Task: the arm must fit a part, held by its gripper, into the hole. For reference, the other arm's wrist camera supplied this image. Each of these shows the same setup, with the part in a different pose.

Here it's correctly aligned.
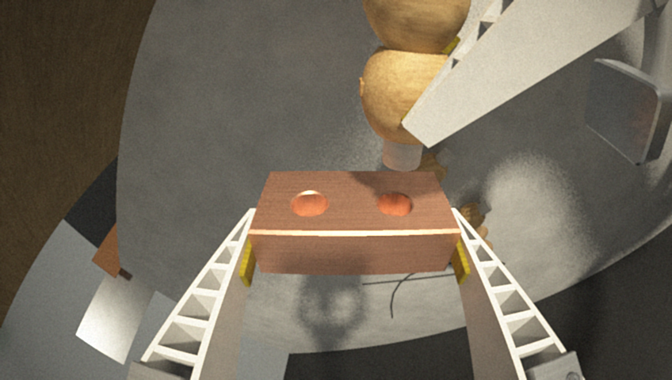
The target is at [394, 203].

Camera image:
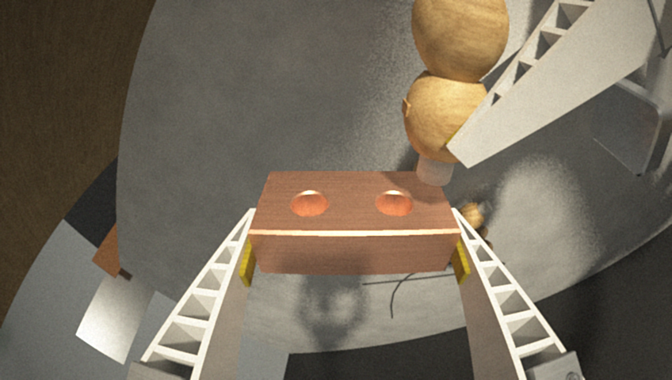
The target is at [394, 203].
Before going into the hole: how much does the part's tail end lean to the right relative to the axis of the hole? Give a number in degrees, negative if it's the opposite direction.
1
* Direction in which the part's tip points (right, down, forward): [-0.03, 0.81, 0.58]

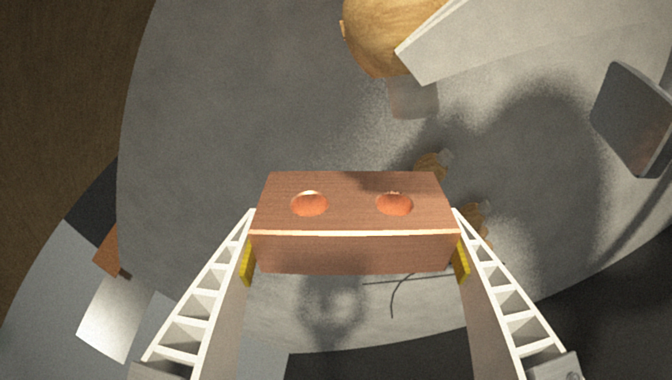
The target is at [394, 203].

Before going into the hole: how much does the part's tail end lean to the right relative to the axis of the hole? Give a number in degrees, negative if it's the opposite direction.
-15
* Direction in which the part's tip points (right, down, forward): [0.22, 0.88, 0.42]

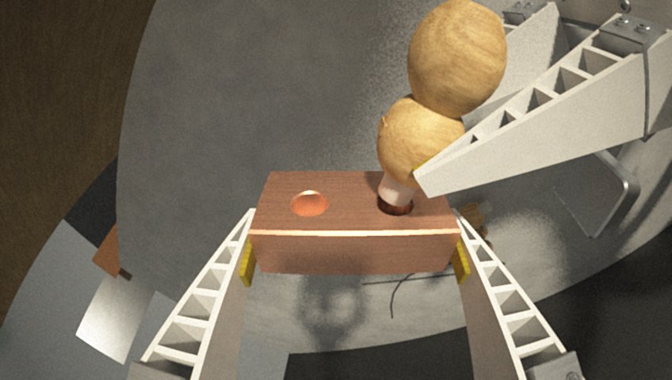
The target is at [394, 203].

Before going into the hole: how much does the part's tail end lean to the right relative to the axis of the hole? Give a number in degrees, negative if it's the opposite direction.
15
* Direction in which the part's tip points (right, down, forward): [-0.27, 0.76, 0.59]

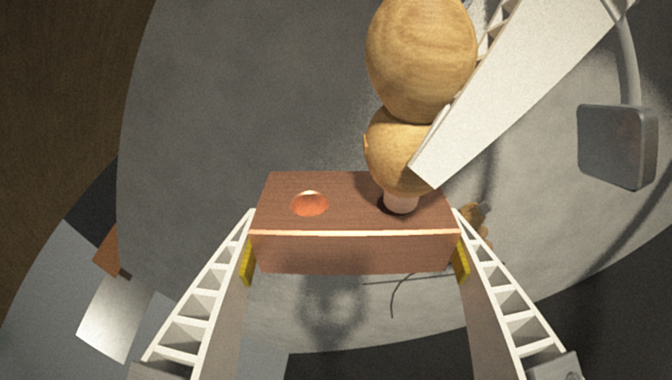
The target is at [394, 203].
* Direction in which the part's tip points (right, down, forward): [0.02, 0.73, 0.69]

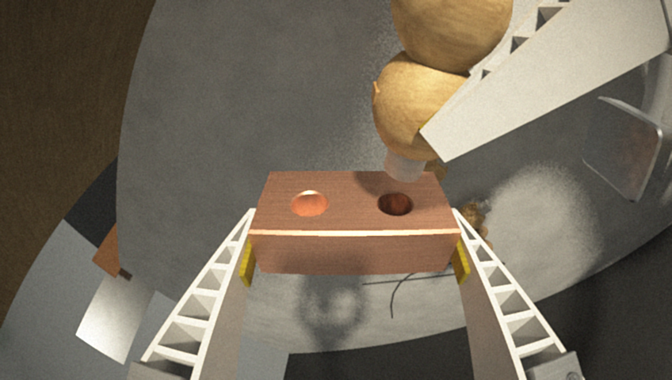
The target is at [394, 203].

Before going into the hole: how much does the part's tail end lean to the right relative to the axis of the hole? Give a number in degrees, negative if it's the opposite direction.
8
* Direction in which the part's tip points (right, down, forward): [-0.12, 0.71, 0.69]

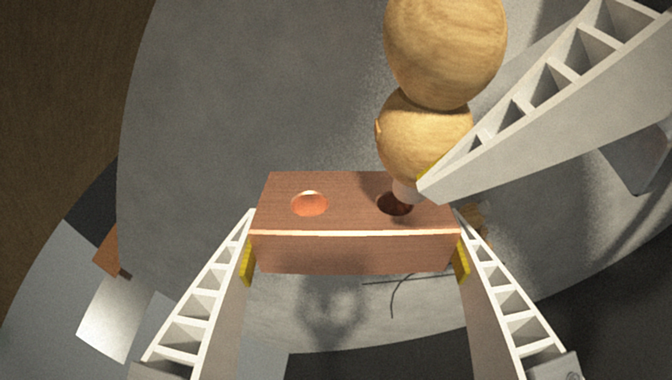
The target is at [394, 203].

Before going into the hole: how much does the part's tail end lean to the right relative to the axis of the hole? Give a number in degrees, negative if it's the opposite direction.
3
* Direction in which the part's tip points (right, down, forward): [-0.01, 0.68, 0.74]

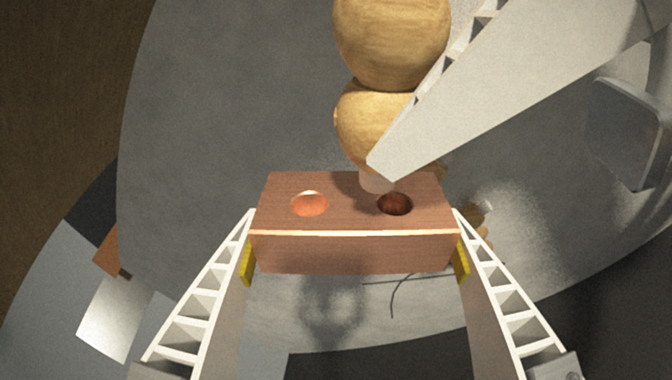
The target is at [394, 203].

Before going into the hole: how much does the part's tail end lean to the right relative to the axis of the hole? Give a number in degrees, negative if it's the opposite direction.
1
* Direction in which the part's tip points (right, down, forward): [0.00, 0.73, 0.69]
